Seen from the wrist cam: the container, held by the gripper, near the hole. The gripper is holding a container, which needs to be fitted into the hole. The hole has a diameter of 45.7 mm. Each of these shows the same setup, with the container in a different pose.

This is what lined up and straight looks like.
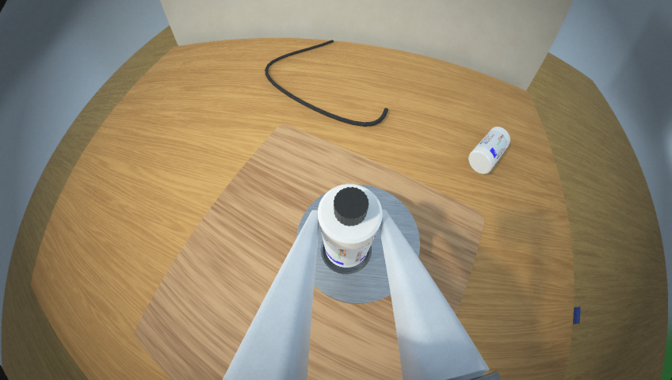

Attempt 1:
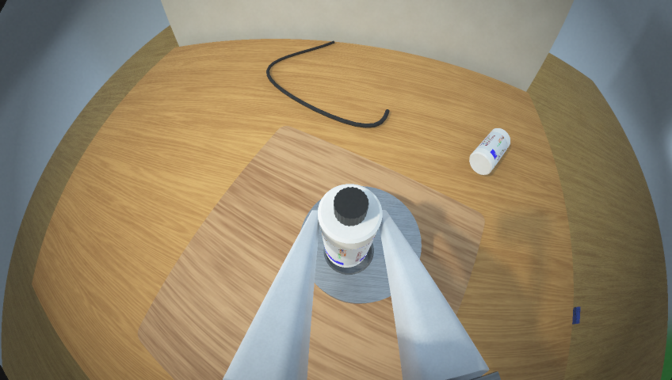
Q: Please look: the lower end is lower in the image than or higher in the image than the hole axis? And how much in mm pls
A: higher, 0.1 mm
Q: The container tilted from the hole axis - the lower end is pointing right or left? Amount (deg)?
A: 0°
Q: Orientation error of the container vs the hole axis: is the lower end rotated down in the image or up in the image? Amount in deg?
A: 0°
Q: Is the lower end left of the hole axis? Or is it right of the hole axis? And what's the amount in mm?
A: left, 2.6 mm
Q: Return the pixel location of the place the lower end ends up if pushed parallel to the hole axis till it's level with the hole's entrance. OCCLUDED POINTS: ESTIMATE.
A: (346, 249)
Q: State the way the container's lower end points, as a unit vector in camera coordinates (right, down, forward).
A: [0.00, 0.48, 0.88]

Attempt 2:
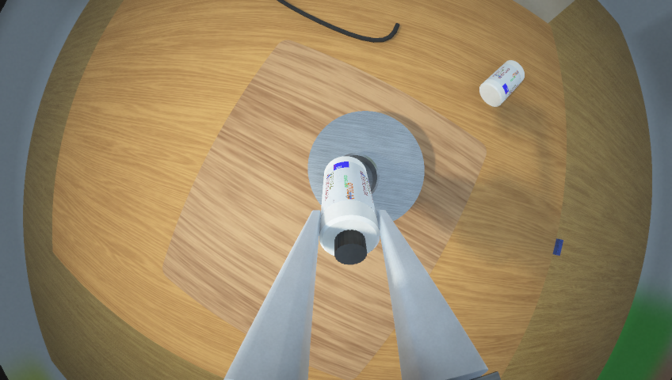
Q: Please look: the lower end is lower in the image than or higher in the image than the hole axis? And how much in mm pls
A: higher, 0.1 mm
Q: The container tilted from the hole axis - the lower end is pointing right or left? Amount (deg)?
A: 0°
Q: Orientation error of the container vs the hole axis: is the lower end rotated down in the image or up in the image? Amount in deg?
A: up, 35°
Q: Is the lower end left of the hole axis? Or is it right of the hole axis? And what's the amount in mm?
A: left, 11.3 mm
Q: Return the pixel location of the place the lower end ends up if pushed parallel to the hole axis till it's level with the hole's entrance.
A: (344, 176)
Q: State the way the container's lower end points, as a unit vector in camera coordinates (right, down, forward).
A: [-0.01, -0.54, 0.84]

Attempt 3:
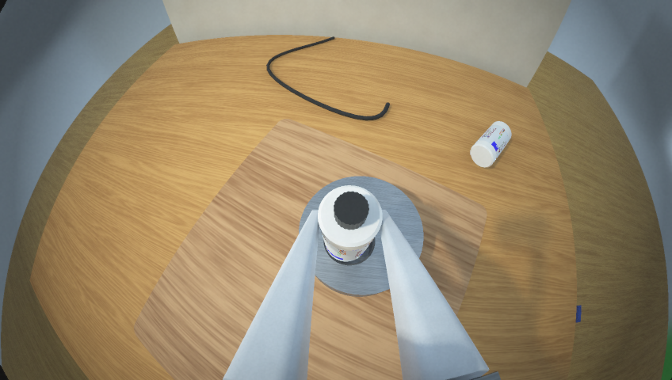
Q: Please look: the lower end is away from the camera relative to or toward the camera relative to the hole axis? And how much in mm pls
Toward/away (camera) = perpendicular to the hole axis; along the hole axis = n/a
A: toward, 1.9 mm
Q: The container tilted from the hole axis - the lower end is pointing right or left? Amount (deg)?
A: left, 1°
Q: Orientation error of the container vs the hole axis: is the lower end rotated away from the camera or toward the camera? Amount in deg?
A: away, 5°
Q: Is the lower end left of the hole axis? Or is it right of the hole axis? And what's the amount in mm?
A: left, 3.1 mm
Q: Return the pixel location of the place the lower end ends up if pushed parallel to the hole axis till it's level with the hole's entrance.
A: (346, 241)
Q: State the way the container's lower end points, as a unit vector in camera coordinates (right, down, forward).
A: [0.00, 0.40, 0.92]

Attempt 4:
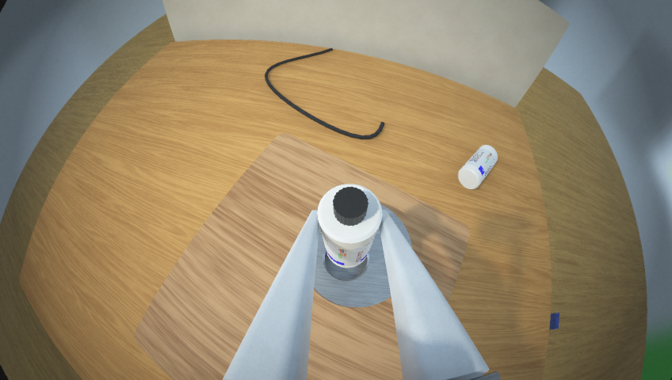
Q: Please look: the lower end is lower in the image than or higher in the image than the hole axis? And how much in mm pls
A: higher, 3.5 mm
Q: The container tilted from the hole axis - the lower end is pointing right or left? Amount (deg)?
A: right, 5°
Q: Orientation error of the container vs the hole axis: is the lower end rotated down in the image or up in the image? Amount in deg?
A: 0°
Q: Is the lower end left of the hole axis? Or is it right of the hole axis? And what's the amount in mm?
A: left, 2.4 mm
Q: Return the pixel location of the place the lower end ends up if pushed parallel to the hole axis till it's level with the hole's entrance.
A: (344, 254)
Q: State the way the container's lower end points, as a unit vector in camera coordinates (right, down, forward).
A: [0.01, 0.49, 0.87]

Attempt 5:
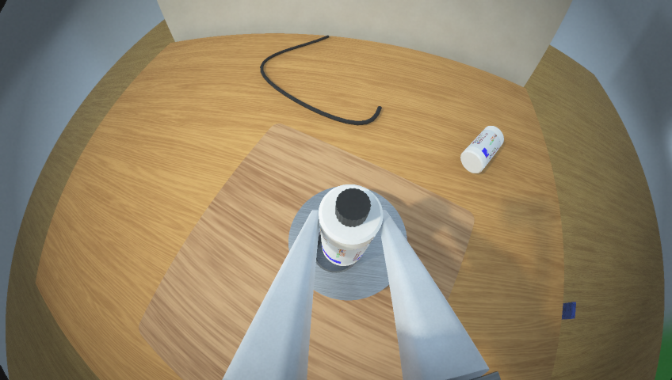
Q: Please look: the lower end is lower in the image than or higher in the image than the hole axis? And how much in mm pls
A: lower, 0.8 mm
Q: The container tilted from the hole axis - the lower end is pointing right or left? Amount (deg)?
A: left, 2°
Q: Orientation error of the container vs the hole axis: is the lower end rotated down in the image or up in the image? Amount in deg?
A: down, 1°
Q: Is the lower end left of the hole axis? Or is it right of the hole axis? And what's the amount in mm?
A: right, 7.2 mm
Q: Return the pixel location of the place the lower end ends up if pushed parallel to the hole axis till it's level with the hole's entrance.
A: (342, 249)
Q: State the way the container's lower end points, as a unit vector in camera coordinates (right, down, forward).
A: [-0.04, 0.46, 0.89]

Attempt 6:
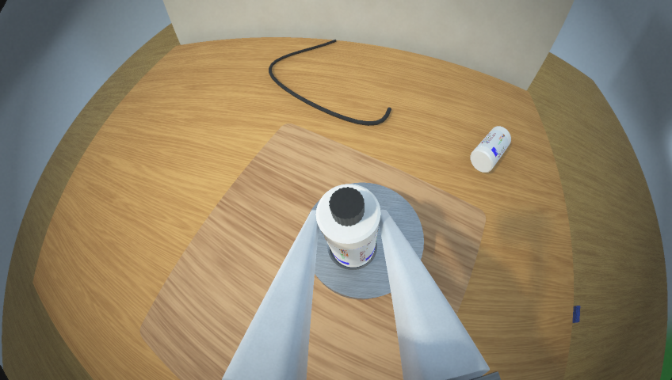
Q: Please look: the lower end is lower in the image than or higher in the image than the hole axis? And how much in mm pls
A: lower, 4.5 mm
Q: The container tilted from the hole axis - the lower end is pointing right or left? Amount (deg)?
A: right, 5°
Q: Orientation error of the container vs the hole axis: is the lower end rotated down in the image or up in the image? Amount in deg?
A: 0°
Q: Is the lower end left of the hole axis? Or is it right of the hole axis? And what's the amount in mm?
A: right, 0.4 mm
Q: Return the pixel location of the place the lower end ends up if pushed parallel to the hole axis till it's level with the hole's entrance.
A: (352, 249)
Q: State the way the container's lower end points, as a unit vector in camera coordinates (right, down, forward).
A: [0.09, 0.48, 0.87]

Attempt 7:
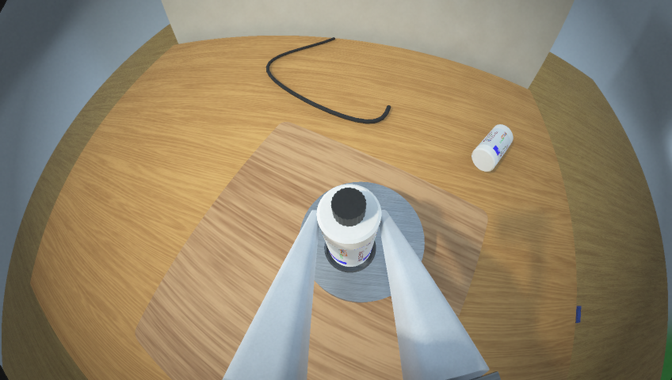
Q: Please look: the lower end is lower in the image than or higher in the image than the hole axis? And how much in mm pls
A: lower, 0.2 mm
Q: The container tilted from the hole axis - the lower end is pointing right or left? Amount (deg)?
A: right, 3°
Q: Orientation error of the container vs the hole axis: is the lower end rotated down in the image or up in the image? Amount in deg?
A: 0°
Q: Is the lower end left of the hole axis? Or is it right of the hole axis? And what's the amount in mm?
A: 0.0 mm
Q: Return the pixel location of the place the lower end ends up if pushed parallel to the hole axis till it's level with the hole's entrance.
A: (350, 247)
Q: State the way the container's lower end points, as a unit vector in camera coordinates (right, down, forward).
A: [0.05, 0.47, 0.88]
